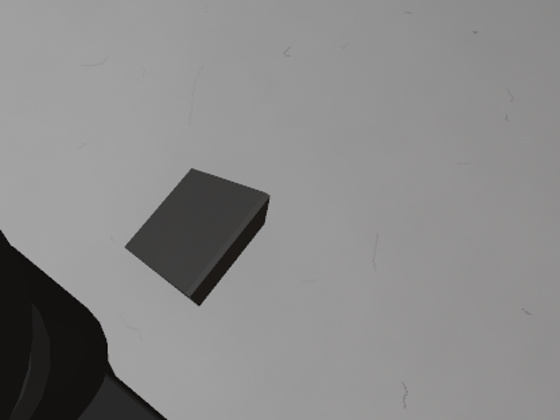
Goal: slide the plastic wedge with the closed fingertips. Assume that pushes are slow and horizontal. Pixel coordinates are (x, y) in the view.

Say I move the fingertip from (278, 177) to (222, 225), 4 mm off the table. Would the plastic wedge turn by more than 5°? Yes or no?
No
